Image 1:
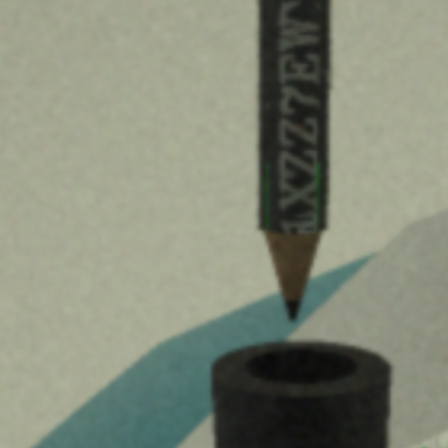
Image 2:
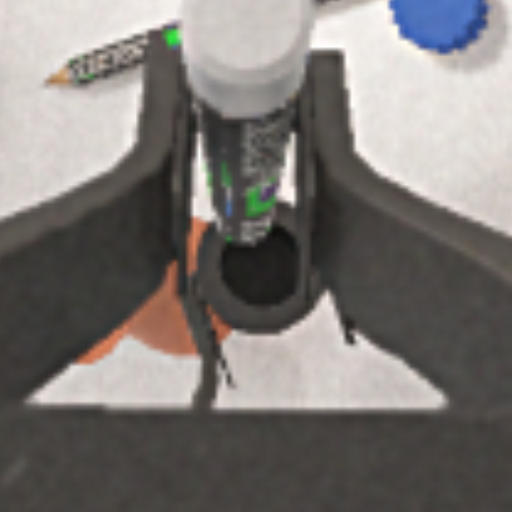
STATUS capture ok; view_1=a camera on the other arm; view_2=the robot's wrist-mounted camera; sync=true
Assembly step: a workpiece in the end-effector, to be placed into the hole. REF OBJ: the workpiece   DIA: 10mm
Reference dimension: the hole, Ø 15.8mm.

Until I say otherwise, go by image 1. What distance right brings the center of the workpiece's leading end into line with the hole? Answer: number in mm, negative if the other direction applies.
+1.2

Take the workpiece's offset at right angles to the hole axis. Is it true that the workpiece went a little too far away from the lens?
Yes

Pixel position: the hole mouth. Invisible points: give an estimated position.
[301, 365]

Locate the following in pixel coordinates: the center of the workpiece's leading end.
[292, 320]

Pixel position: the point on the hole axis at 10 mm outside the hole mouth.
[301, 294]

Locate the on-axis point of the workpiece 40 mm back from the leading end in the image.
[294, 43]

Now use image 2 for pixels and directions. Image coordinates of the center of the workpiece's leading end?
[243, 224]

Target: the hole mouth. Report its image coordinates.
[263, 264]

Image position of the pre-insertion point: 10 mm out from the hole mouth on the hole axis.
[264, 259]

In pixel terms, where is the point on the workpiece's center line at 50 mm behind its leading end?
[243, 182]

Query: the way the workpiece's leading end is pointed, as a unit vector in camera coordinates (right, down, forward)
[-0.03, 0.23, 0.97]

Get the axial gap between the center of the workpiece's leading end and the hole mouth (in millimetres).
4.4 mm

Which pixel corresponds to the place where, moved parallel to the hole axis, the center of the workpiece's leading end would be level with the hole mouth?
[243, 227]

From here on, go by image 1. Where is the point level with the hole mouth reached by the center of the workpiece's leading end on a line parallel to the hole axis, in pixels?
[292, 349]
